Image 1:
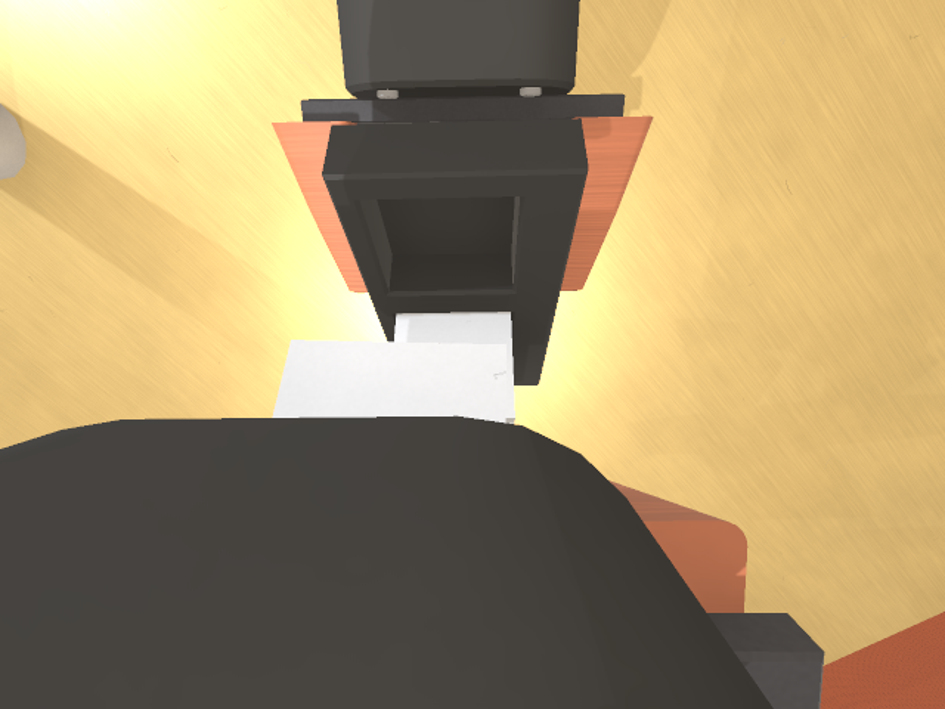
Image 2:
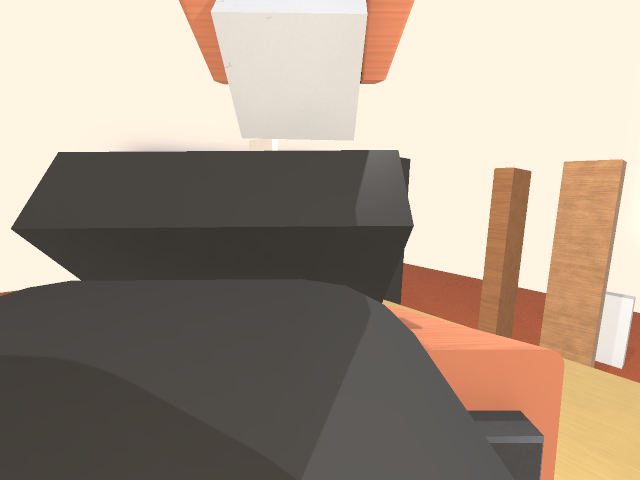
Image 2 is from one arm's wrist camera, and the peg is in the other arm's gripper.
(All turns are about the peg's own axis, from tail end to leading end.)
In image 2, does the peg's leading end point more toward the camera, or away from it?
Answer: toward
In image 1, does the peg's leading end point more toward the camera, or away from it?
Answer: away
